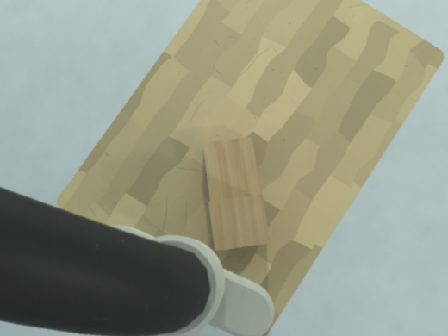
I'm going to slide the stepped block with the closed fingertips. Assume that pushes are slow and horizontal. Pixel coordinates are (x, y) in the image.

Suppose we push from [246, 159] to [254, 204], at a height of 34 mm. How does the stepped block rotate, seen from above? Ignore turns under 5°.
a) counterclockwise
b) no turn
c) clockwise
c

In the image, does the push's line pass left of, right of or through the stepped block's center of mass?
Right of it

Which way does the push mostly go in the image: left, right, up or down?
down
